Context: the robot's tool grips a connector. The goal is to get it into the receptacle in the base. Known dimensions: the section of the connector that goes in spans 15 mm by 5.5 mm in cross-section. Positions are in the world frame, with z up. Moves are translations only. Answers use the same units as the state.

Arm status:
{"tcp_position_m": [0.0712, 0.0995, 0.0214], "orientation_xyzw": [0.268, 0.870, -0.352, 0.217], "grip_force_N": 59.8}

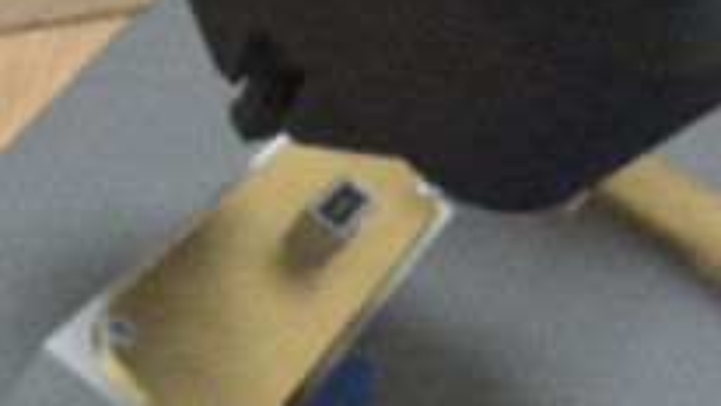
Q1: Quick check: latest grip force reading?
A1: 59.8 N

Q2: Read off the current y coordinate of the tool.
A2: 0.0995
